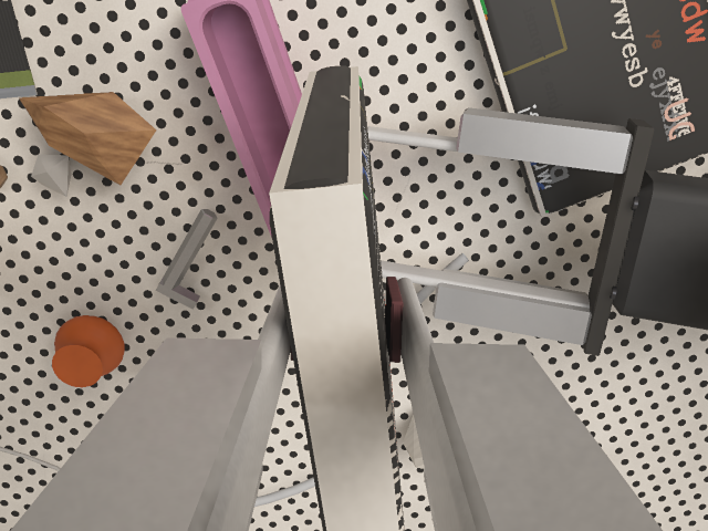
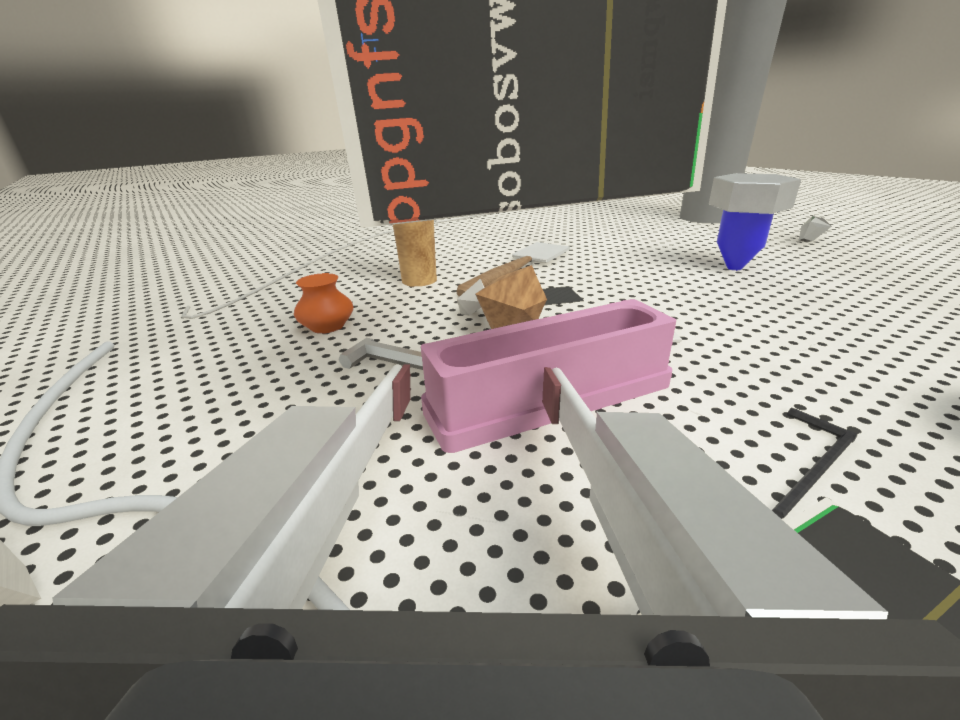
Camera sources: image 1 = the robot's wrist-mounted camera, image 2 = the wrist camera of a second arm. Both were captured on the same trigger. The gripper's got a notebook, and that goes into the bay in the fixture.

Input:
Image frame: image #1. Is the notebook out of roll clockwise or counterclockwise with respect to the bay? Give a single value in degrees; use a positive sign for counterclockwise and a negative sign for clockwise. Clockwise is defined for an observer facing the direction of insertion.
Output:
-12

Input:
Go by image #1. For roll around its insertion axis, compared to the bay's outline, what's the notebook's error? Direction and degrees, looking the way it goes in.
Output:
Clockwise 12°

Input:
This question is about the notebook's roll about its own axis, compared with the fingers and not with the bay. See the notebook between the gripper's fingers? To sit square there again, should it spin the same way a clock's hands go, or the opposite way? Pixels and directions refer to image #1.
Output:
It should spin the same way as a clock's hands, by 7°.

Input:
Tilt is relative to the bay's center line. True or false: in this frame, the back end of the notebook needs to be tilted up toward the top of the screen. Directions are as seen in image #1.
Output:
True

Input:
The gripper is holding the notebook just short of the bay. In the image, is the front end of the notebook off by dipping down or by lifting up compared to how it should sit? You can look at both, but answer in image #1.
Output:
up

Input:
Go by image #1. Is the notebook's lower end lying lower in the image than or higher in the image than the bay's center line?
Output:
Lower

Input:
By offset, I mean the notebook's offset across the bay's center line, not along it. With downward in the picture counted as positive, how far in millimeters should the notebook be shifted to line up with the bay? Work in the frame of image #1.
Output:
-14.6 mm

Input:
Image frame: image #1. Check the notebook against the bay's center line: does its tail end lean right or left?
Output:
Left

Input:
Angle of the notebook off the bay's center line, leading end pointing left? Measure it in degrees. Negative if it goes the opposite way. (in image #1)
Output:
-2

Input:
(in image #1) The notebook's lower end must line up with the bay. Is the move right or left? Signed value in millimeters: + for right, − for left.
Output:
-31.5
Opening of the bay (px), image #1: (262, 124)
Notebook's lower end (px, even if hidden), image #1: (349, 204)
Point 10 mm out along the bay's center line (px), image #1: (260, 130)
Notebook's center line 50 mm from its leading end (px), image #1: (348, 274)
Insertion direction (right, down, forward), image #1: [-0.03, -0.40, 0.91]
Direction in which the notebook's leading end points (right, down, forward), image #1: [0.00, -0.43, 0.90]
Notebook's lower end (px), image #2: (532, 204)
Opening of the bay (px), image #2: (552, 332)
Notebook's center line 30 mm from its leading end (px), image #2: (530, 66)
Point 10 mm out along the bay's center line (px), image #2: (553, 307)
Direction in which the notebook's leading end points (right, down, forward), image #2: [0.07, 0.88, 0.46]
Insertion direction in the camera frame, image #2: [0.04, 0.87, 0.49]
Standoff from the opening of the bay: 52.8 mm
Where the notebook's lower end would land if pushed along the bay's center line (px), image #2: (529, 378)
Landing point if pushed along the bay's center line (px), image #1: (346, 161)

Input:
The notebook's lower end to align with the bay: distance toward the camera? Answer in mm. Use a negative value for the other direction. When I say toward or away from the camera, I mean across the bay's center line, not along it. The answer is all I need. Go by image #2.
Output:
-33.9

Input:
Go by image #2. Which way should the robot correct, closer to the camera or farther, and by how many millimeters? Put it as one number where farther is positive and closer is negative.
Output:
+33.9 mm
